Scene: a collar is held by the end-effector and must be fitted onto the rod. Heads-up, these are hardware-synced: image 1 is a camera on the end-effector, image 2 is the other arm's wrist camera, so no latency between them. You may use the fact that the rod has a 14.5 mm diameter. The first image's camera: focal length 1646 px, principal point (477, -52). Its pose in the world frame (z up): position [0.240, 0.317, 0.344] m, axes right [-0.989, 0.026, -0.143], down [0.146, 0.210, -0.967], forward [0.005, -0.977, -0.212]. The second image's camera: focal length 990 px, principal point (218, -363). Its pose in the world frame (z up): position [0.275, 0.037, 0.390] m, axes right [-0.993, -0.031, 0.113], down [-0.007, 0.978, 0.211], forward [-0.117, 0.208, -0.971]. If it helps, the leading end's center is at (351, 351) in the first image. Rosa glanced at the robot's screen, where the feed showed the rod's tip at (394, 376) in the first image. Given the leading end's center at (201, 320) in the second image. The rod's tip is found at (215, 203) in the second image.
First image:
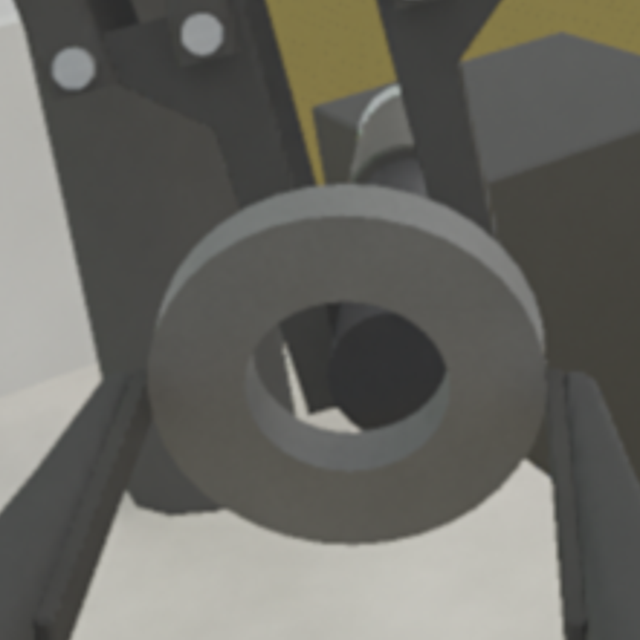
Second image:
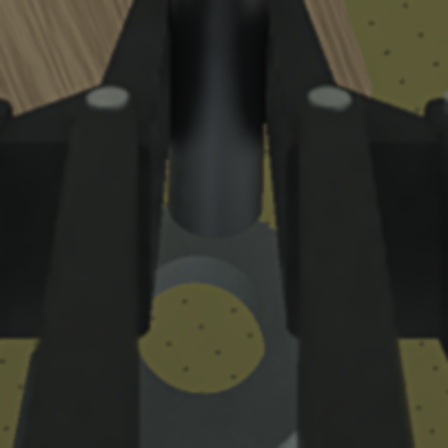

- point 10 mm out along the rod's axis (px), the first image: (391, 414)
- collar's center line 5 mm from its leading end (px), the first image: (348, 381)
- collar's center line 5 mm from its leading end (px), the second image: (198, 343)
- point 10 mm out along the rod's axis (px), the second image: (213, 262)
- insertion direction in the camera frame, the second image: [0.02, -0.99, -0.14]
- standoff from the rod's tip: 12 mm
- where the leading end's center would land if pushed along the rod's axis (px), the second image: (202, 244)
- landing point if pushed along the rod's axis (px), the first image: (358, 307)
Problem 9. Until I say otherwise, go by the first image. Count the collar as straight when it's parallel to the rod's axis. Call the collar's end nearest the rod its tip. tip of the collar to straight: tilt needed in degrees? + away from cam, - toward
+14°
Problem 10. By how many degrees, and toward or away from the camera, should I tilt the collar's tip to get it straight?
14 degrees, away from the camera.
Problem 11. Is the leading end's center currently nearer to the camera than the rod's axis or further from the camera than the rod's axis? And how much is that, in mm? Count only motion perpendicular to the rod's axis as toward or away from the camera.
nearer, 7 mm
